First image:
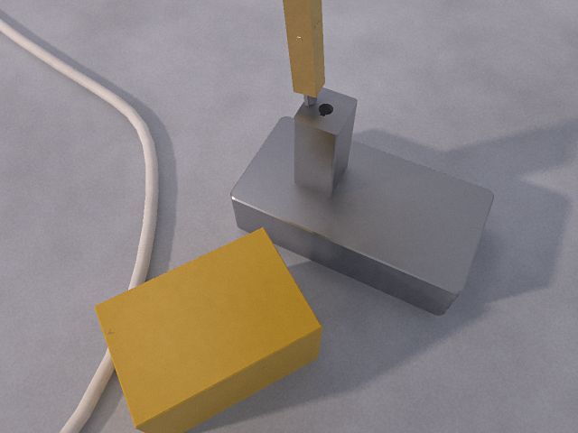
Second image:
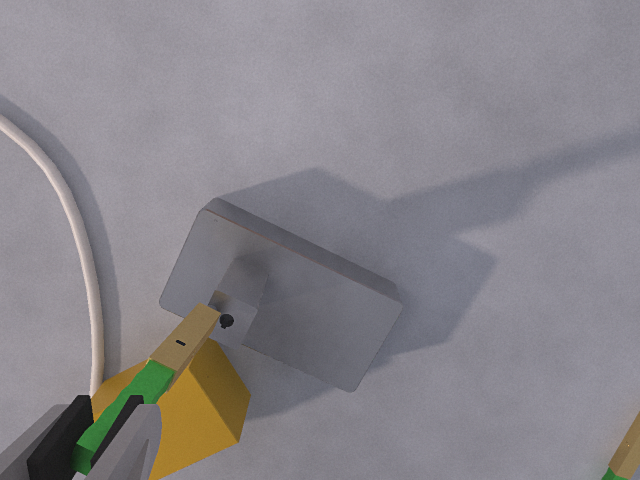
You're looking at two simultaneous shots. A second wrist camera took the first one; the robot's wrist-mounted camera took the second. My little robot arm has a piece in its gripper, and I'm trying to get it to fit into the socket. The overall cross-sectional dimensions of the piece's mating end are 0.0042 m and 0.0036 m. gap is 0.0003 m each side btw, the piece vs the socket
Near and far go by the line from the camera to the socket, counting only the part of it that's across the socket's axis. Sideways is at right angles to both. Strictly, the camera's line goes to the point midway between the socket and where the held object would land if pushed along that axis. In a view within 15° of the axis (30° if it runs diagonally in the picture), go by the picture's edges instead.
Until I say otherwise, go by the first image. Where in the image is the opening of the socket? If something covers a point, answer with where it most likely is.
(325, 109)

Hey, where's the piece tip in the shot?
(310, 100)

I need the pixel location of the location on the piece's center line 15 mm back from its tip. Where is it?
(306, 55)

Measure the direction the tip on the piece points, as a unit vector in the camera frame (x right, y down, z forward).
[0.10, 0.54, 0.84]

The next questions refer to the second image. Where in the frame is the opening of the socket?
(226, 320)

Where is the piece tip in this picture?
(211, 310)

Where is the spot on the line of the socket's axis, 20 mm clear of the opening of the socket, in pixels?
(211, 354)

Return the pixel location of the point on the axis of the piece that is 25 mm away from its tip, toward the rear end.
(179, 349)

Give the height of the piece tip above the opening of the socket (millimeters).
0.3

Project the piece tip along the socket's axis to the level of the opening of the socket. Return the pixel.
(211, 310)

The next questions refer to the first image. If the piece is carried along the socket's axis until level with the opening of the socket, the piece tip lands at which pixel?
(310, 101)

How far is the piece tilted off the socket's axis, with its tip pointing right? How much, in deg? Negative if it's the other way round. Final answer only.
4.9

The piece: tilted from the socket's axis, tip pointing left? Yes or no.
No

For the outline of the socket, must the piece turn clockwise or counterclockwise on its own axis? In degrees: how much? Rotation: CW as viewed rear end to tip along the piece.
0.9° clockwise

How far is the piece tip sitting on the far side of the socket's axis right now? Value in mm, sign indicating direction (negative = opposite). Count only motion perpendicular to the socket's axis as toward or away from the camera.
2.8

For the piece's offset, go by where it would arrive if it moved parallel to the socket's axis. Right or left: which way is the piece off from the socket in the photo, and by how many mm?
Left, 4.4 mm

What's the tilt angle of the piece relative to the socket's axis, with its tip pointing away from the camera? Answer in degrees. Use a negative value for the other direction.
-1.8

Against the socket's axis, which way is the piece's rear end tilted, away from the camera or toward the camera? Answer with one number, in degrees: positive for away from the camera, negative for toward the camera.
1.8

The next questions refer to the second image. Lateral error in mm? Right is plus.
-5.1 mm

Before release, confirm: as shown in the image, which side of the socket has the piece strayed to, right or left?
Left

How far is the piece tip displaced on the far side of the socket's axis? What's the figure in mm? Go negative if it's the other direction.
-0.9
